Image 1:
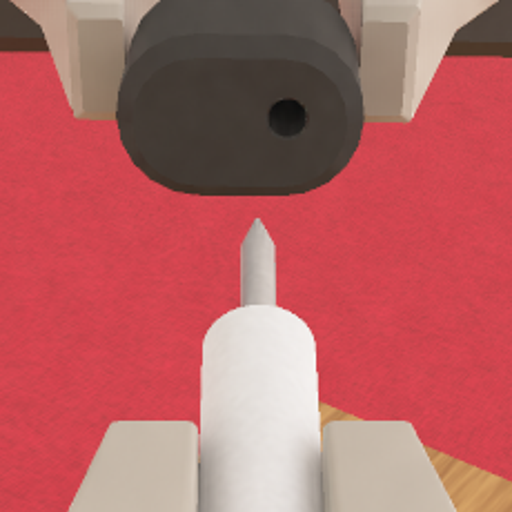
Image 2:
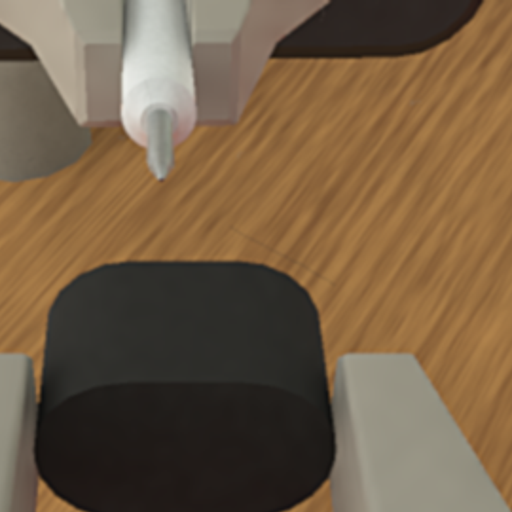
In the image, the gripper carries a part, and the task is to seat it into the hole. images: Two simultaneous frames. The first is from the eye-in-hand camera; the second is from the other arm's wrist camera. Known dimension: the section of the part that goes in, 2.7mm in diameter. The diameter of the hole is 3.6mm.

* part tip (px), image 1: (257, 220)
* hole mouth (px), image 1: (287, 119)
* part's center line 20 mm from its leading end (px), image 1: (259, 378)
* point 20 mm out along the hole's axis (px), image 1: (288, 209)
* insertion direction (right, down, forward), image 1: [0.02, -0.62, 0.79]
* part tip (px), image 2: (161, 180)
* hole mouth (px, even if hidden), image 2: (131, 316)
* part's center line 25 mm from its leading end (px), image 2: (158, 86)
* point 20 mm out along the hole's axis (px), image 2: (135, 183)
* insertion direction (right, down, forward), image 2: [0.00, 0.73, -0.68]
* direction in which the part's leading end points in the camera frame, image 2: [0.02, 0.62, -0.78]
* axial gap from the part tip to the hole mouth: 21.2 mm
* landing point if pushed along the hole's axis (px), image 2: (160, 320)
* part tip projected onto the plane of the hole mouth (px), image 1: (260, 122)
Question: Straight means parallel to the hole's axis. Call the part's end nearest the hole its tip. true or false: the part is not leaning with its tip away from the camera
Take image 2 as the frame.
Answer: true
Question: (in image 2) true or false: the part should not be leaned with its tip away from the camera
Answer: false
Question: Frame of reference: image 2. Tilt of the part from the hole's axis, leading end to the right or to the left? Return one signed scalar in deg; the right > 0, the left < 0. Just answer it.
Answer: +1
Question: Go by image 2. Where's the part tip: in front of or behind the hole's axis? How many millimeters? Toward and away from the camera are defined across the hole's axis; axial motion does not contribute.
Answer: 0.3 mm behind
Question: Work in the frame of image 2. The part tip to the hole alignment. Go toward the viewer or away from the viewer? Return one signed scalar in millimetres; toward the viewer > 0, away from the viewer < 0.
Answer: +0.3
